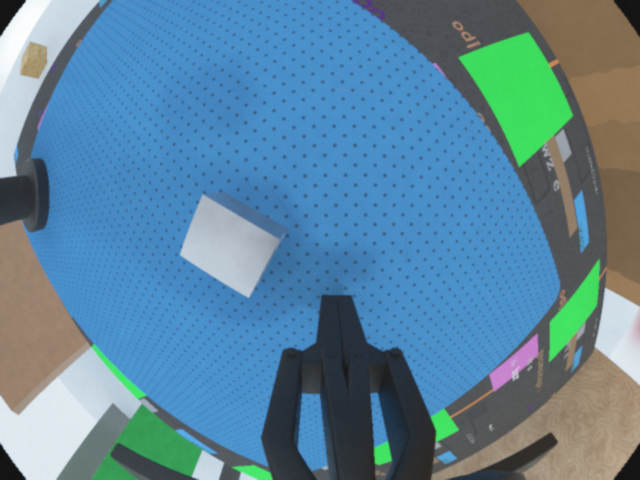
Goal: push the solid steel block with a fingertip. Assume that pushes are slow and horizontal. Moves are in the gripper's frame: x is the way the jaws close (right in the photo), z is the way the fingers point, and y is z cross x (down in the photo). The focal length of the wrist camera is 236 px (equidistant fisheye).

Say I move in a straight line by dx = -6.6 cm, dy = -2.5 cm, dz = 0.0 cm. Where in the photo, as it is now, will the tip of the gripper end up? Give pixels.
[227, 264]

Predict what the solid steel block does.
It slides, and turns clockwise by about 45° (seen from above).
